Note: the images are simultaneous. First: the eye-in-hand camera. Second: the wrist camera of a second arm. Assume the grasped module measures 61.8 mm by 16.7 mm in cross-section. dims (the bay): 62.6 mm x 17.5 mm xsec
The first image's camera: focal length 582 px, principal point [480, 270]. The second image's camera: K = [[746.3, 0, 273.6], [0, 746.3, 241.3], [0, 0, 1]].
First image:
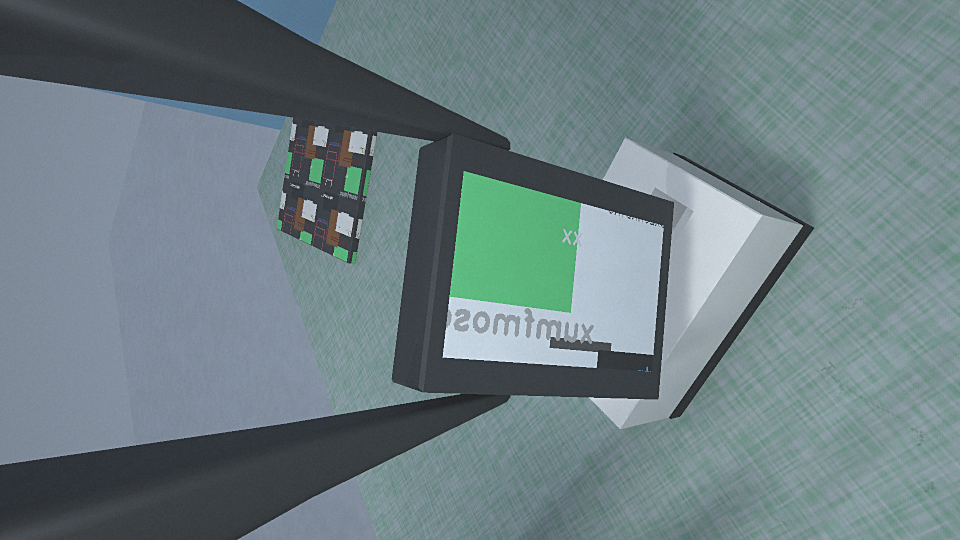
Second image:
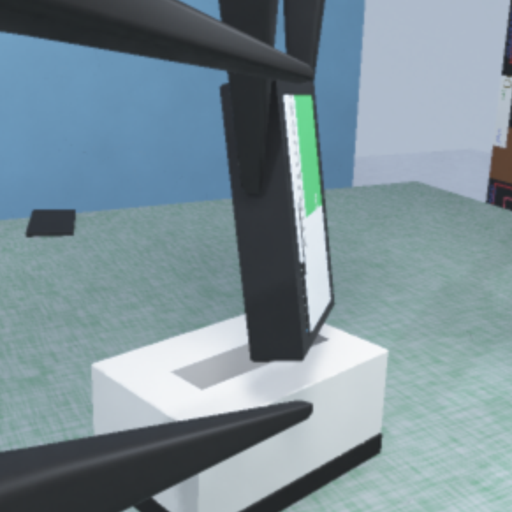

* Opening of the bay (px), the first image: [628, 275]
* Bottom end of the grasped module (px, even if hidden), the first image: [647, 299]
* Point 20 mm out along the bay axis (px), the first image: [595, 272]
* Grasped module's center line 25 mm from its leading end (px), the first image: [591, 289]
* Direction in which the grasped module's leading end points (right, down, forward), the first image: [0.83, 0.14, 0.54]
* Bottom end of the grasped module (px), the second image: [297, 332]
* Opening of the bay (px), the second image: [254, 354]
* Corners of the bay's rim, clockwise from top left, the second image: [169, 371], [297, 325], [330, 339], [201, 390]
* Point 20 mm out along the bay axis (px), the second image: [256, 302]
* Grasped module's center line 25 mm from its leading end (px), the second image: [290, 260]
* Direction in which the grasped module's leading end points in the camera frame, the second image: [0.10, 0.98, 0.16]
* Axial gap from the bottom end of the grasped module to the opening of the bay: 0.015 m
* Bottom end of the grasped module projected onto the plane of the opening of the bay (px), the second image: [295, 370]
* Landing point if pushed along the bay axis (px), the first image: [670, 299]

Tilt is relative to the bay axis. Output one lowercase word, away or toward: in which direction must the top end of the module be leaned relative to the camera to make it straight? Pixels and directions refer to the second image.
toward

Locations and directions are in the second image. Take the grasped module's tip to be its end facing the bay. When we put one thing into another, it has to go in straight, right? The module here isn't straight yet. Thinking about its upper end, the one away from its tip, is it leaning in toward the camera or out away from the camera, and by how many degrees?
Out away from the camera, 7.4 degrees.

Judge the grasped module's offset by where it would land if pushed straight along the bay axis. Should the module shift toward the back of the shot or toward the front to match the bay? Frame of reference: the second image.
Toward the back

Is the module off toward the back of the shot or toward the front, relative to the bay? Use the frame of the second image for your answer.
Toward the front

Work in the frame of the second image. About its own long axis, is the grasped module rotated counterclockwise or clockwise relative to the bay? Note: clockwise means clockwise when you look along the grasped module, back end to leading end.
Counterclockwise

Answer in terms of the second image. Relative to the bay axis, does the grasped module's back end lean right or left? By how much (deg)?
8.1° left

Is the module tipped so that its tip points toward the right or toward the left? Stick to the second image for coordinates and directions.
Its tip points toward the right.

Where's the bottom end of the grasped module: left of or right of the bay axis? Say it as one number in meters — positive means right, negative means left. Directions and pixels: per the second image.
0.015

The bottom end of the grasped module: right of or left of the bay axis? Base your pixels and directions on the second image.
Right
